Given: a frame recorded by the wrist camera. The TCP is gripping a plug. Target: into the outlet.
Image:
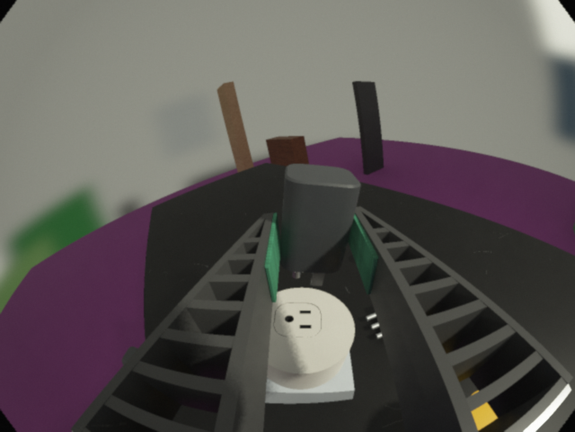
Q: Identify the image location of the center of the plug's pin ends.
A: [306, 276]
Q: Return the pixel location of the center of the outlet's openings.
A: [297, 319]
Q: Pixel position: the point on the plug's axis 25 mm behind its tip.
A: [312, 240]
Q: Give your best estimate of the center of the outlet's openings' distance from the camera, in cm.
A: 15.4 cm
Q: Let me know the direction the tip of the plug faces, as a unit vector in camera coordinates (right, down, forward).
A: [-0.07, 0.88, 0.47]
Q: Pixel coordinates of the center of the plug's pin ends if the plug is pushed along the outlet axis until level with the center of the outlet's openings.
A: [304, 318]
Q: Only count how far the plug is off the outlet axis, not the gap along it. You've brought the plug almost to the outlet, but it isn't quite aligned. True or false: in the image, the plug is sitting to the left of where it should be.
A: False
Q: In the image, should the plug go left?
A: Yes
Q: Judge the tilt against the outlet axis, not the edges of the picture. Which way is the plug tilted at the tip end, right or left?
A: Left
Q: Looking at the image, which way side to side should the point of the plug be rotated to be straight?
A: Right
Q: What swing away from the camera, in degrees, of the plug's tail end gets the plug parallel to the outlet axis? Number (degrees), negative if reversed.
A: 0
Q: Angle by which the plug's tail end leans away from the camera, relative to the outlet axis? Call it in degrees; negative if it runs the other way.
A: 0
